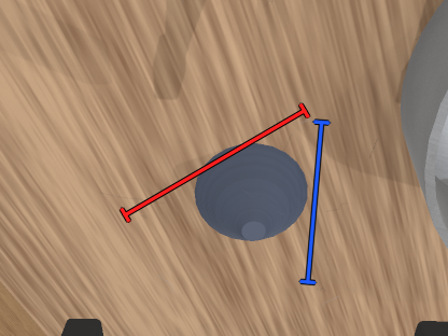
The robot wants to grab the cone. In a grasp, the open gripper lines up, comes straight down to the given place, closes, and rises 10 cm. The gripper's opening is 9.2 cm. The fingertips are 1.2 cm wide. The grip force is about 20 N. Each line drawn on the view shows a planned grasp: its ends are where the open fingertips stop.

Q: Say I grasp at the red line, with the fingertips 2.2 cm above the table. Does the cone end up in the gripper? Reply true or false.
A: false
